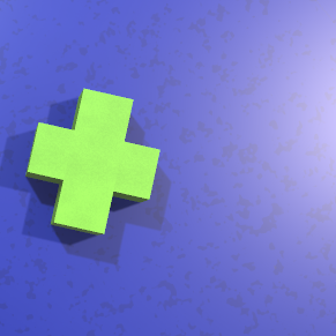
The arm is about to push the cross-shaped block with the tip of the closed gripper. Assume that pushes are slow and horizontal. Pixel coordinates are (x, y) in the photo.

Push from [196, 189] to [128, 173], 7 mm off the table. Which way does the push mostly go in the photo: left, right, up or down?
left

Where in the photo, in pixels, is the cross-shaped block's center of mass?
[91, 163]

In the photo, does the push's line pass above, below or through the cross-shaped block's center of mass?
Through it

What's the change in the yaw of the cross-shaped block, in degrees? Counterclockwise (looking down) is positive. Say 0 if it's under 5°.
0
